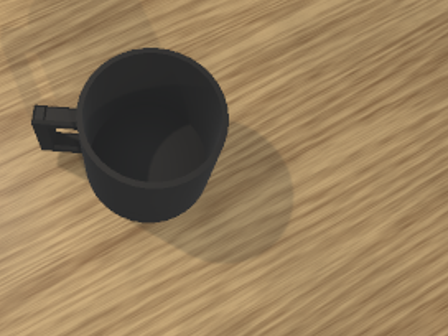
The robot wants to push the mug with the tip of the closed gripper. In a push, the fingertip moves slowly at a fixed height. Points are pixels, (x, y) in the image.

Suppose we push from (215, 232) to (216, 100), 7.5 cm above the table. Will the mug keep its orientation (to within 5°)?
No.
